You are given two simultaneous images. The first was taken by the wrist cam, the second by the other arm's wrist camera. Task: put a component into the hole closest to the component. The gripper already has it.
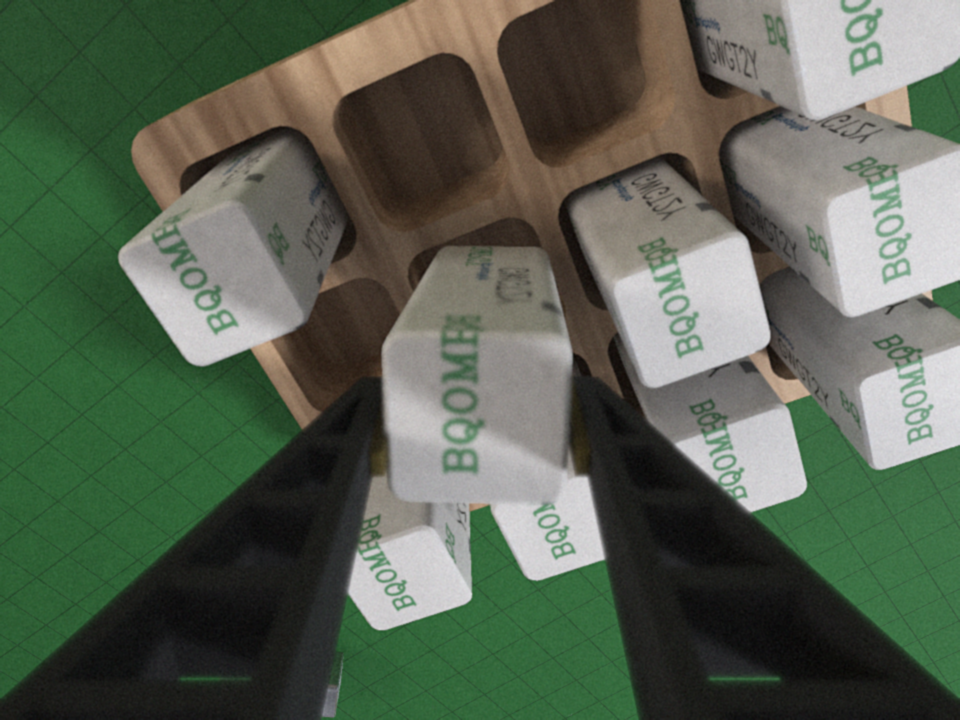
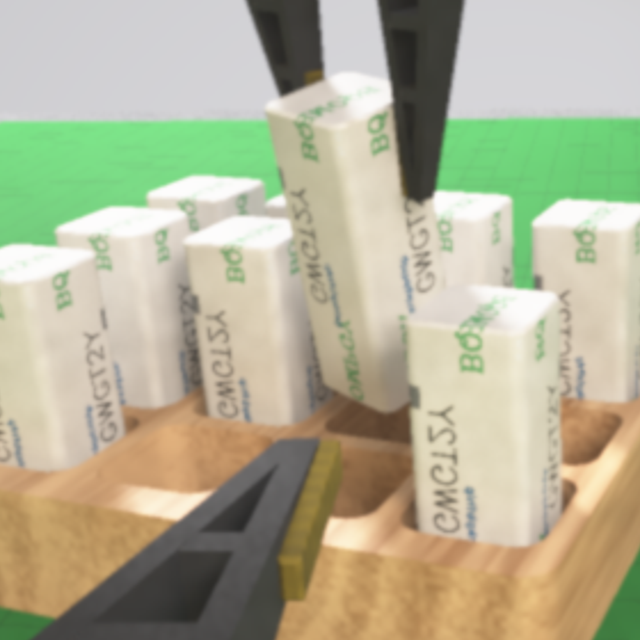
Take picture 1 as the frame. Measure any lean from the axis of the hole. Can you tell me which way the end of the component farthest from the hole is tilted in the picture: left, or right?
Left
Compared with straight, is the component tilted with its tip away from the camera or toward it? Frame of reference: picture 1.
It's tilted with its tip away from the camera.
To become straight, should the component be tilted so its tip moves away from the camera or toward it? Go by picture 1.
It should be tilted so its tip moves toward the camera.
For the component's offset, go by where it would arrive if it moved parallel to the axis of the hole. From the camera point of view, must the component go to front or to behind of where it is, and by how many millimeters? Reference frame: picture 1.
To behind, 3.1 mm
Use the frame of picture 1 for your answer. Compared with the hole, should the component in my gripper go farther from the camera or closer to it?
It should go farther from the camera.
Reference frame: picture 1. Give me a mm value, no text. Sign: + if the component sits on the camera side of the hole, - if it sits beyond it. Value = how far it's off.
3.1
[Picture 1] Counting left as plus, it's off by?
-0.8 mm
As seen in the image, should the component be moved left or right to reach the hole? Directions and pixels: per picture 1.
Left
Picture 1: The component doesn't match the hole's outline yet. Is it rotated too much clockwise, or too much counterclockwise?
It's rotated too much clockwise.
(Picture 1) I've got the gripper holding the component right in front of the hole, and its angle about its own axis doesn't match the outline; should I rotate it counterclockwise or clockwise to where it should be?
Rotate it 22° counterclockwise.
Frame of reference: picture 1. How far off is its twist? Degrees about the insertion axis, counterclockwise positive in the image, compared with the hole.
-22
